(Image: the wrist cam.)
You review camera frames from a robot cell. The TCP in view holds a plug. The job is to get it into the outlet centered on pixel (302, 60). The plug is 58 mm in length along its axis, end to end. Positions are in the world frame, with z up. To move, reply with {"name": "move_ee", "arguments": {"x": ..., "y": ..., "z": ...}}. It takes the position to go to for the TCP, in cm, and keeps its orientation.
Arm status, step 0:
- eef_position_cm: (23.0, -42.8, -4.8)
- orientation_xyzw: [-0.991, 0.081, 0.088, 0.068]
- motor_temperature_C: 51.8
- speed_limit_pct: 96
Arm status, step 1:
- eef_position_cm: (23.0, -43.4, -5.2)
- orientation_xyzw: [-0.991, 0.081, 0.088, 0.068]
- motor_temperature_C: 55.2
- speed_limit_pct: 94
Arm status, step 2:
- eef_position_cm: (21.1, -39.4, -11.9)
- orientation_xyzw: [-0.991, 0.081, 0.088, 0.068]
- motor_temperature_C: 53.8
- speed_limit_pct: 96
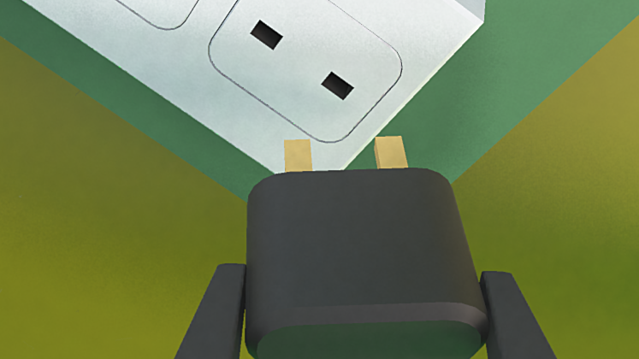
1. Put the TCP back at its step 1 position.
{"name": "move_ee", "arguments": {"x": 23.0, "y": -43.4, "z": -5.2}}
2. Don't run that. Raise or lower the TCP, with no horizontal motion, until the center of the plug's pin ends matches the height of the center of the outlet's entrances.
{"name": "move_ee", "arguments": {"x": 21.1, "y": -39.4, "z": -13.3}}
